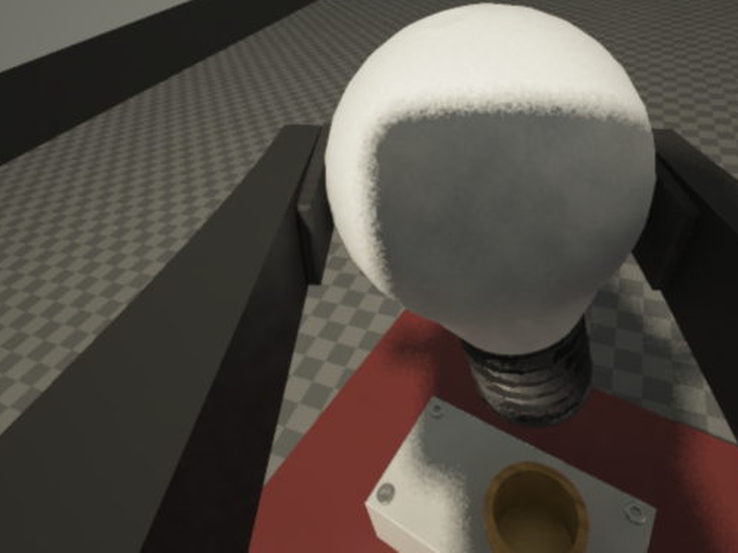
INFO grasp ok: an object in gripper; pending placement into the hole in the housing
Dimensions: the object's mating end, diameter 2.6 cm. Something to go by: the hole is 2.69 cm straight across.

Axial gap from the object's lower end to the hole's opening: 78.4 mm
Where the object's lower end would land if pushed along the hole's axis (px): (527, 527)
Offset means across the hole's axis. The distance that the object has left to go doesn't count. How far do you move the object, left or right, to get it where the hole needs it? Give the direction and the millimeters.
2.1 mm right
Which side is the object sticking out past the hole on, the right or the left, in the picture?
left
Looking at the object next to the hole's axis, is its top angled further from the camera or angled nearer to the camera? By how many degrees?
Nearer, 2°
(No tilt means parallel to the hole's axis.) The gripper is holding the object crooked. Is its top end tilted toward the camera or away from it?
toward
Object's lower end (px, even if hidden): (533, 375)
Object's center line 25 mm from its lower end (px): (514, 301)
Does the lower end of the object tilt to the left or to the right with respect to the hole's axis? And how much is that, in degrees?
Right, 9°
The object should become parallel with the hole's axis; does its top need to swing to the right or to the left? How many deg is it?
Right, 9°
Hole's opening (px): (535, 513)
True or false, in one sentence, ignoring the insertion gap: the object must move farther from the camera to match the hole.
True, it must move farther from the camera.
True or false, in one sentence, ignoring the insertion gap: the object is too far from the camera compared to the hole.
False, it is not too far from the camera.
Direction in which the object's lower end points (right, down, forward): [0.29, 0.79, 0.54]
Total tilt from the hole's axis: 10°
